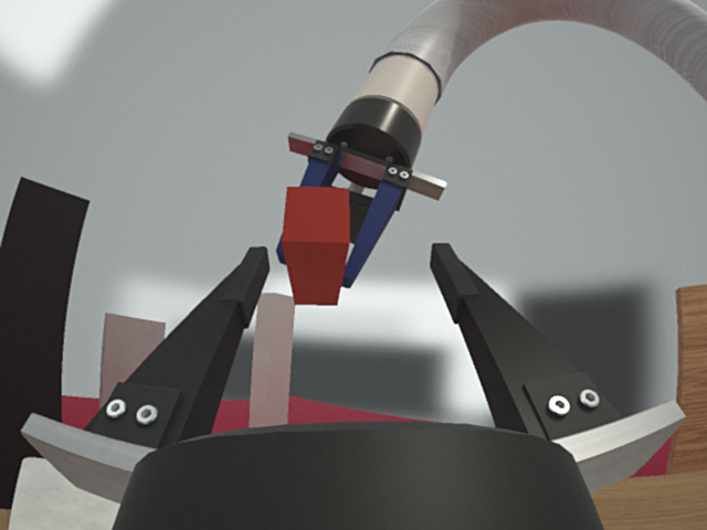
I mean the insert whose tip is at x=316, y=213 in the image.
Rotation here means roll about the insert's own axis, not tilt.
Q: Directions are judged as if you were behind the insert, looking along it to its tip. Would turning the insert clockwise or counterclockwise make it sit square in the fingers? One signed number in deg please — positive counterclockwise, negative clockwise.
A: 22

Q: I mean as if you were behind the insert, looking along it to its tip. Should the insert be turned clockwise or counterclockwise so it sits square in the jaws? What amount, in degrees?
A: 22° counterclockwise

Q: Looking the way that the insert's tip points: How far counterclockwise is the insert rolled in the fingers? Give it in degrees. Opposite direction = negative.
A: -22
